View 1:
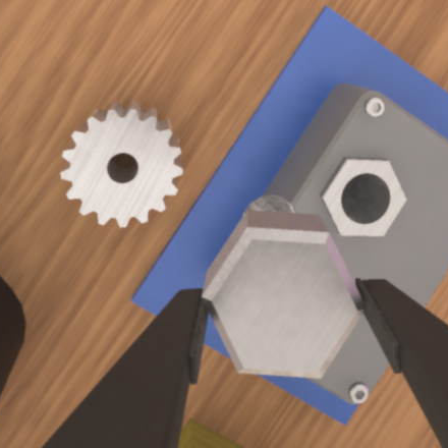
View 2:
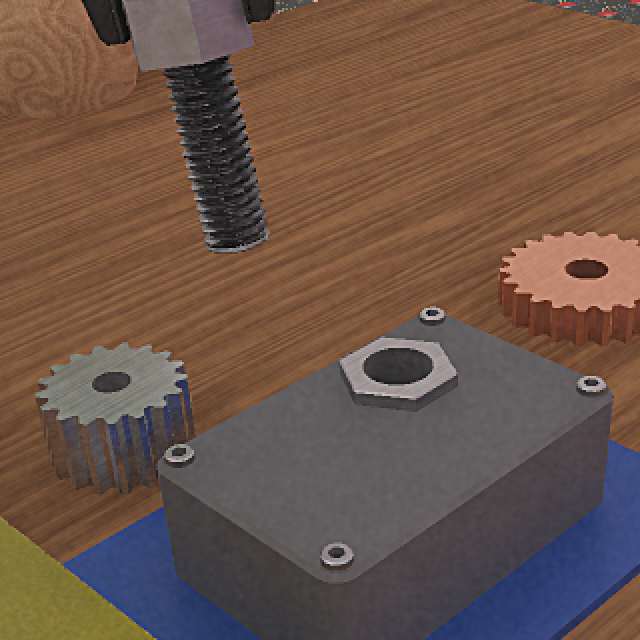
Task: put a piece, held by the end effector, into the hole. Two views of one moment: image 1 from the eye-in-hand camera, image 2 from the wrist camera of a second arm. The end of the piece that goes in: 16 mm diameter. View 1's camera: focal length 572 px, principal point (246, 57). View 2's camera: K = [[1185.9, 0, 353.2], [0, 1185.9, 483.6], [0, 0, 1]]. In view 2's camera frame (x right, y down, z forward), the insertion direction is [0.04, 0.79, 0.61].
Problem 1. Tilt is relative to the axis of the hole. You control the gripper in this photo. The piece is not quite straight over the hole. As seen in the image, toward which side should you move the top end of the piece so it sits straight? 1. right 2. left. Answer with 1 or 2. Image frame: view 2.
1
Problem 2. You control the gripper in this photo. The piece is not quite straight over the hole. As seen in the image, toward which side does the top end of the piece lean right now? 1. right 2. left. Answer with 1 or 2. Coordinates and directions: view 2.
2
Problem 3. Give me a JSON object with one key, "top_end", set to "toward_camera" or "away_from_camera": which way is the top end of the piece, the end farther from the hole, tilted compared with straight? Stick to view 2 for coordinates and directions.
{"top_end": "away_from_camera"}
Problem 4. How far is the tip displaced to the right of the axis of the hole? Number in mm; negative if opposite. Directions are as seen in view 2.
-36.3
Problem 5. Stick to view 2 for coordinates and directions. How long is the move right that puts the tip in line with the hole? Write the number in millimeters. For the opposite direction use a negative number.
36.3
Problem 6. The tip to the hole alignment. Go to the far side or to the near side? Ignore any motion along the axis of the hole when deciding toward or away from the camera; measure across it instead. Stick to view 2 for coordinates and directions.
near side
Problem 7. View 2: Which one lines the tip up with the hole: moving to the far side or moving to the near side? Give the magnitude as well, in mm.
near side, 12.9 mm
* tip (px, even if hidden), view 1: (270, 223)
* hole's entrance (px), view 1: (365, 198)
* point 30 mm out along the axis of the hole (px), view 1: (403, 229)
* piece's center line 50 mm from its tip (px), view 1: (281, 287)
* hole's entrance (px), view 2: (398, 365)
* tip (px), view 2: (238, 242)
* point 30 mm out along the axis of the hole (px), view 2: (395, 253)
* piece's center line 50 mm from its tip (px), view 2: (187, 22)
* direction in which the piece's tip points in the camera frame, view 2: [0.17, 0.85, 0.50]
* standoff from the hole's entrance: 29.1 mm
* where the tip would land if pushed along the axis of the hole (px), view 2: (250, 348)
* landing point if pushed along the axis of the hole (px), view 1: (252, 193)
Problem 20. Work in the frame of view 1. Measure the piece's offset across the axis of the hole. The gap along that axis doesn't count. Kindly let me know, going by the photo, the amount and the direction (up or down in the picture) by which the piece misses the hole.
Up, 3.4 mm
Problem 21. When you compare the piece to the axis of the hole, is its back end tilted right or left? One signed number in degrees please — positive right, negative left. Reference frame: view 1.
-9
